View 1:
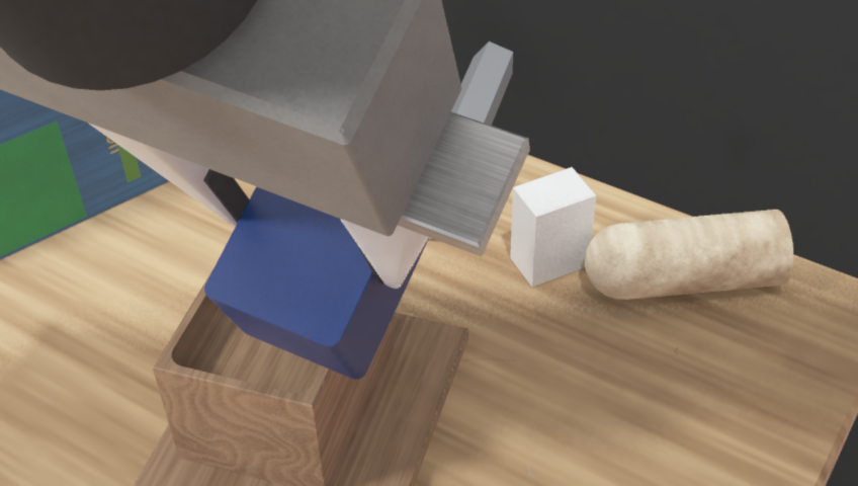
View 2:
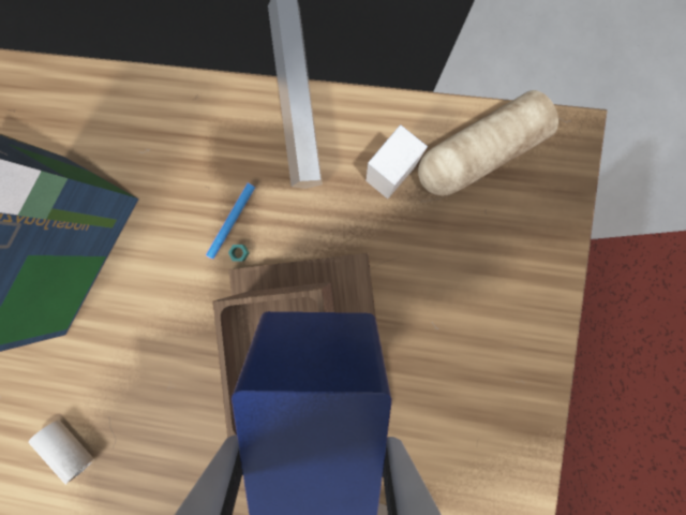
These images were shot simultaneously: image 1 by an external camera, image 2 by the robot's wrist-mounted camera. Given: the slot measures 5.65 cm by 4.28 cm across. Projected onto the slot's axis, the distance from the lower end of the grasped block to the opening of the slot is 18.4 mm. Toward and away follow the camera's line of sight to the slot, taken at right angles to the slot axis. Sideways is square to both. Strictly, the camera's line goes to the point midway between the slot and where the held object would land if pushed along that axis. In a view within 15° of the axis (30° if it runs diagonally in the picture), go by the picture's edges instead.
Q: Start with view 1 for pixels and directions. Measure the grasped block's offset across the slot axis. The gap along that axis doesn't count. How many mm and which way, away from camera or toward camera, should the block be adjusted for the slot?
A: 8 mm away from the camera.

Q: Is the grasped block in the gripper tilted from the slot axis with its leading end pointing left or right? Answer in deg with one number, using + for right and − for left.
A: 10.8

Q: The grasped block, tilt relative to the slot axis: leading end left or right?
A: Right

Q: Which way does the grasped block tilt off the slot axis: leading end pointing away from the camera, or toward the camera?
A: Away

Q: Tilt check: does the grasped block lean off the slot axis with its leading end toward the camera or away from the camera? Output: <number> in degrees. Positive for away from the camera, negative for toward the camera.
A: 23.2

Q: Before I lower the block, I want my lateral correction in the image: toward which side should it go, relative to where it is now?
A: The left.

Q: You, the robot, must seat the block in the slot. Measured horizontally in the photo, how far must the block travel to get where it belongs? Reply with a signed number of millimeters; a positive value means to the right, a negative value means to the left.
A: -20 mm

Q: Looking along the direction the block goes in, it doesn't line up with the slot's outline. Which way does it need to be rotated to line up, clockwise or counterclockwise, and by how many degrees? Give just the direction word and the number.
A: counterclockwise 8.9

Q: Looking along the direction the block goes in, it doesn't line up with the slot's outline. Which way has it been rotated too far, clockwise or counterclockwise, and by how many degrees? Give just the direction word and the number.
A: clockwise 8.9
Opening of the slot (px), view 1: (274, 306)
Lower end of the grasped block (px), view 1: (340, 272)
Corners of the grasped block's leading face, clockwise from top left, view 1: (319, 169), (440, 214), (362, 383), (238, 331)
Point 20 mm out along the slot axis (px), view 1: (266, 258)
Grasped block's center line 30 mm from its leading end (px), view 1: (315, 234)
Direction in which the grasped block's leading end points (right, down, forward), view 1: [0.14, 0.35, 0.93]
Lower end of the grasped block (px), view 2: (318, 372)
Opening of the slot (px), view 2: (274, 367)
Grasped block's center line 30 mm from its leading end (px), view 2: (313, 451)
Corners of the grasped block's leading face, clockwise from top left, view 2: (259, 310), (376, 312), (367, 423), (269, 422)
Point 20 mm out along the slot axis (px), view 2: (260, 385)
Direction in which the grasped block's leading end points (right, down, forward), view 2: [0.00, -0.41, 0.91]
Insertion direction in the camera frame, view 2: [0.07, 0.02, 1.00]
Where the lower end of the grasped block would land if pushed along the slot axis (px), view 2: (323, 357)
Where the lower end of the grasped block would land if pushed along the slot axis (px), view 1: (344, 316)

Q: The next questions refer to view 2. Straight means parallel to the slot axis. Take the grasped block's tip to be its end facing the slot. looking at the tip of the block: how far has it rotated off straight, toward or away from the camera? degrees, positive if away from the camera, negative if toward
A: -20.5°

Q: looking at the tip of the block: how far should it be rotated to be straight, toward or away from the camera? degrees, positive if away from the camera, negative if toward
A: +20.5°
